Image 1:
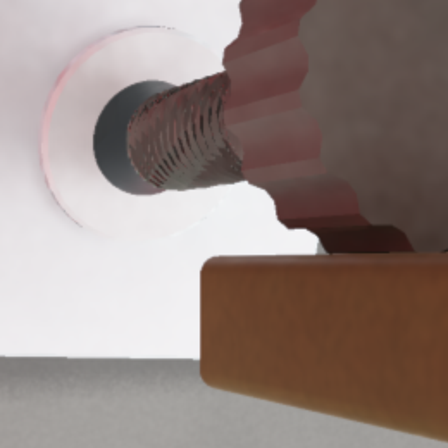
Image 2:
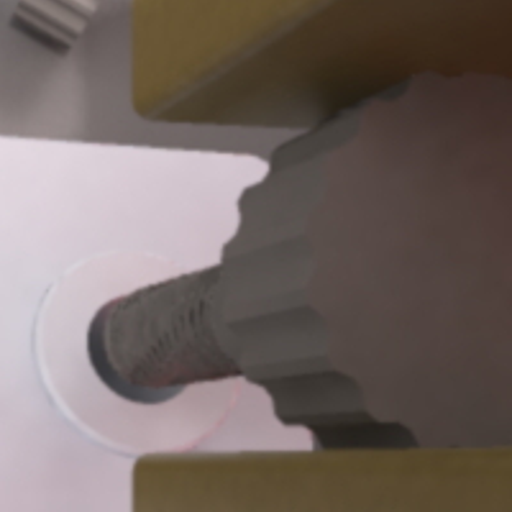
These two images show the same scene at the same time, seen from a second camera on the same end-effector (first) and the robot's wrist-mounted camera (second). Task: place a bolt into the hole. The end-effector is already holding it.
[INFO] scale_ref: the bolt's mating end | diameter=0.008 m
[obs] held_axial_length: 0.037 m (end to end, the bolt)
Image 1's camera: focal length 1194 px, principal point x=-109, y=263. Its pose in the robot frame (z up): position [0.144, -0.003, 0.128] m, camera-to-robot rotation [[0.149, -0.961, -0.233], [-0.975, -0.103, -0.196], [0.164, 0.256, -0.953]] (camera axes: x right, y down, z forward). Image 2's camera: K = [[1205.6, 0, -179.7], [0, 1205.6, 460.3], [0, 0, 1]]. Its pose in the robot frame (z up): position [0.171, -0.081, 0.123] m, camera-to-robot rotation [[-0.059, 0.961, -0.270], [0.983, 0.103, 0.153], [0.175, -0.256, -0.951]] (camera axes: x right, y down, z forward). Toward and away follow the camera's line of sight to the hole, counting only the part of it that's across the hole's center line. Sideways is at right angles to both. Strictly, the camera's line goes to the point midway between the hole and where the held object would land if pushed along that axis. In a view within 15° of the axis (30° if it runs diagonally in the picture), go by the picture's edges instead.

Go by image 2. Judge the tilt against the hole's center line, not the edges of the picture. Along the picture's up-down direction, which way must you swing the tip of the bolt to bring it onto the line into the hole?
Downward
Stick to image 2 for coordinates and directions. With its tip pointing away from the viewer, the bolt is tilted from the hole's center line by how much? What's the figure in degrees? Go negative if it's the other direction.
9
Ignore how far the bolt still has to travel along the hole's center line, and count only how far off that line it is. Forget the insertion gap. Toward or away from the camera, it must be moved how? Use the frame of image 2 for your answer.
Away from the camera
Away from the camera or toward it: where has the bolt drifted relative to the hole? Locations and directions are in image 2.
Toward it
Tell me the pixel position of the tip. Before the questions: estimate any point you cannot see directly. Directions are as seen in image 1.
x=171, y=141
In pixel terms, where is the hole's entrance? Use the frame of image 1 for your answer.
x=148, y=138
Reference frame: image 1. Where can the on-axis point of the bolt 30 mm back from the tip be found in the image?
x=399, y=85
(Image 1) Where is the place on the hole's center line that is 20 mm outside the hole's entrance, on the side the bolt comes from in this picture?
x=263, y=187
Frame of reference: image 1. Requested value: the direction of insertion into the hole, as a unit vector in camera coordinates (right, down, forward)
[-0.16, -0.26, 0.95]
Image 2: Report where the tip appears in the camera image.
x=149, y=338
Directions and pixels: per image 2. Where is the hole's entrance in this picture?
x=141, y=348
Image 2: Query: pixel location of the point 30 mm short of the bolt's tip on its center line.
x=397, y=282
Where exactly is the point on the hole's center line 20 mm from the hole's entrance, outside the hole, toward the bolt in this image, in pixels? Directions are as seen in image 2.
x=274, y=242
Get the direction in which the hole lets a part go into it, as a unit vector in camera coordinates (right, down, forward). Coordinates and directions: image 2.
[-0.17, 0.26, 0.95]
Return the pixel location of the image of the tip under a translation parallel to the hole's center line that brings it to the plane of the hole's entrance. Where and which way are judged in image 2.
x=133, y=351
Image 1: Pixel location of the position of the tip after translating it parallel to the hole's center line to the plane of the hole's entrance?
x=157, y=136
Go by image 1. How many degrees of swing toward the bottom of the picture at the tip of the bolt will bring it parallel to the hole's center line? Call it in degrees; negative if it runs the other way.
-14
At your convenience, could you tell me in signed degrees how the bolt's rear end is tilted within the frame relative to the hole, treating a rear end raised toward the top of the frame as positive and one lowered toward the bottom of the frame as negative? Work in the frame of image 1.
+14°
